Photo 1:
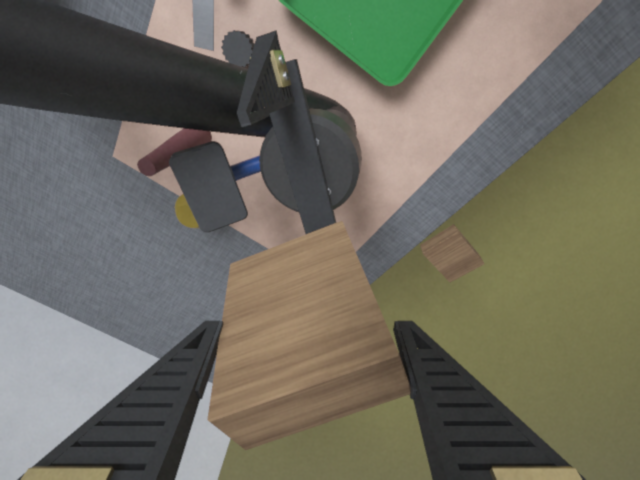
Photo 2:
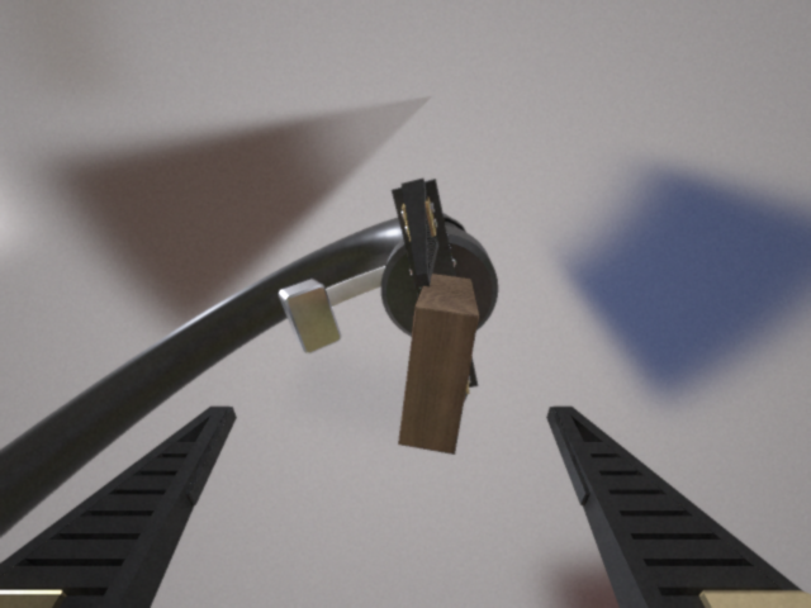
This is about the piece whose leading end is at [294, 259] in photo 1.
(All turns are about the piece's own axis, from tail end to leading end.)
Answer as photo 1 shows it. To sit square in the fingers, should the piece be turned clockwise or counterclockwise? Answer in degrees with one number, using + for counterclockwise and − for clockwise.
-19.5
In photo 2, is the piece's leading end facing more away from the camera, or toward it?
Toward
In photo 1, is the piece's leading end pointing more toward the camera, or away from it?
Away
